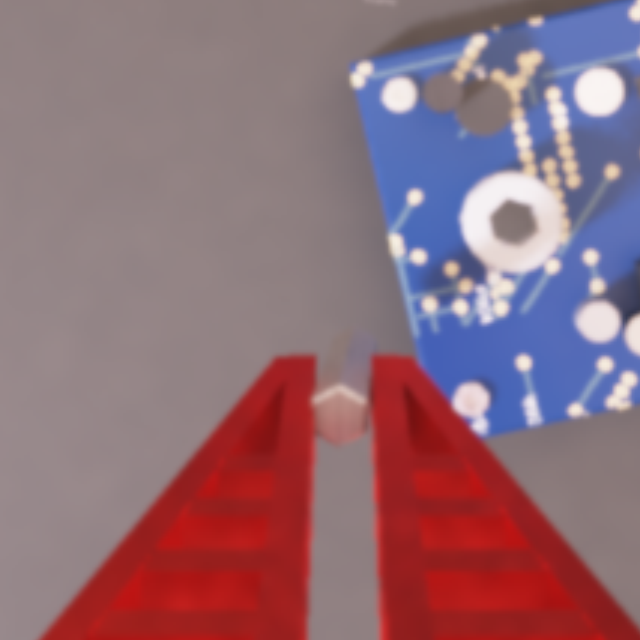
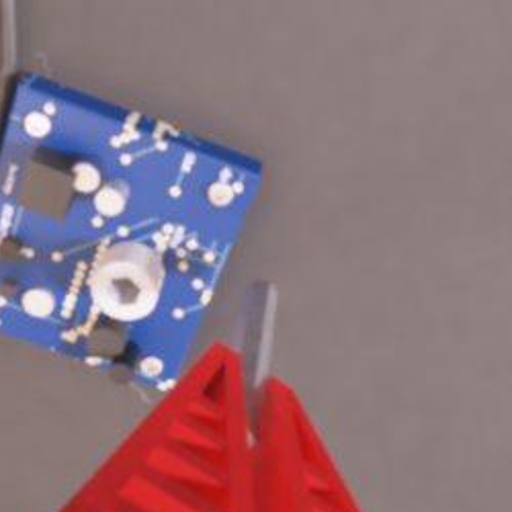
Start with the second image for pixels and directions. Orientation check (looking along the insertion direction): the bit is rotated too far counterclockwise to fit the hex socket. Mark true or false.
False

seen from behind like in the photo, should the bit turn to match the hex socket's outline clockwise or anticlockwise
anticlockwise

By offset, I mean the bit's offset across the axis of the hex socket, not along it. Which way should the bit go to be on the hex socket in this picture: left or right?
left

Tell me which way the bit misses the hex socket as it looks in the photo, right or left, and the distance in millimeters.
Right, 23.9 millimeters

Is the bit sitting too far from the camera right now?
No
